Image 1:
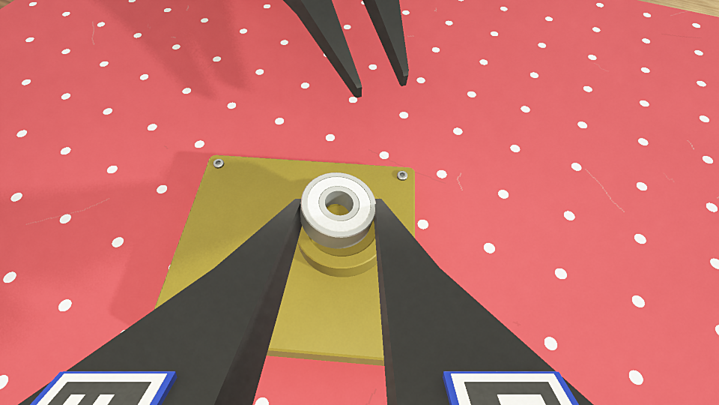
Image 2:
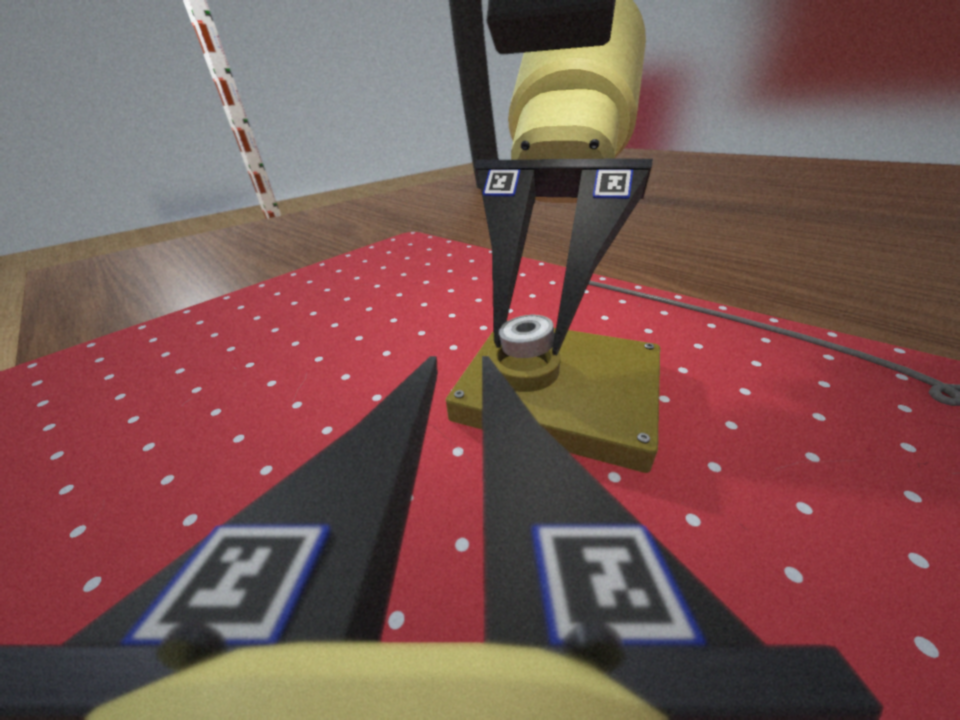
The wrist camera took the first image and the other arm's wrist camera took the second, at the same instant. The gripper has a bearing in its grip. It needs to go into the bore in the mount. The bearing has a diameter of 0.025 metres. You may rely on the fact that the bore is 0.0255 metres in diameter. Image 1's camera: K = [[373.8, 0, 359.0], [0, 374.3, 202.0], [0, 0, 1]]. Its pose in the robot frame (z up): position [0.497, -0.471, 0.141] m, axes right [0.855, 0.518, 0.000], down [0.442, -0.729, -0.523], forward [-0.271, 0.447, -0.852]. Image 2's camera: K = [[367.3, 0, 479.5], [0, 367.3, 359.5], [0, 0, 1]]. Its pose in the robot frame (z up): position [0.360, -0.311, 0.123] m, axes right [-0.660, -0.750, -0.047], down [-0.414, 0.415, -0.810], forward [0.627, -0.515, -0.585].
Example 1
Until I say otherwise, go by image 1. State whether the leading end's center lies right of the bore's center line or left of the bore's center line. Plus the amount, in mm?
2.0 mm left
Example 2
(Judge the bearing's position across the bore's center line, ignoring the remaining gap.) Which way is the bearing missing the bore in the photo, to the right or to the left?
It's missing it to the left.
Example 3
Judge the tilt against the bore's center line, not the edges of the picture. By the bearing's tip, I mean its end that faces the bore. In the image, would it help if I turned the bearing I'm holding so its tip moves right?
Yes
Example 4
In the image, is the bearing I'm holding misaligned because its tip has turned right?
No
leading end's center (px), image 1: (336, 215)
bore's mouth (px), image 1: (342, 222)
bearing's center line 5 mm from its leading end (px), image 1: (338, 208)
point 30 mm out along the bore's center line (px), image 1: (338, 174)
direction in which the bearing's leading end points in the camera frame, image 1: [-0.16, 0.52, 0.84]
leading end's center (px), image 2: (528, 343)
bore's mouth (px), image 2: (523, 354)
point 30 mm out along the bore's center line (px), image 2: (525, 298)
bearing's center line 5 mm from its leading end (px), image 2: (526, 334)
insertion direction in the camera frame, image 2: [0.05, 0.81, 0.58]
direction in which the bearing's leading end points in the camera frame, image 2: [0.20, 0.82, 0.53]
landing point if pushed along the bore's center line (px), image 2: (527, 354)
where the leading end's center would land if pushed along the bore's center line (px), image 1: (337, 224)
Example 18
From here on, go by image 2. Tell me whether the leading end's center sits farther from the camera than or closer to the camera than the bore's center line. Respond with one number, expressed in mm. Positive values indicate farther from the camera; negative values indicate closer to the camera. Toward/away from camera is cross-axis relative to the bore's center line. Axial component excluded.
0.4
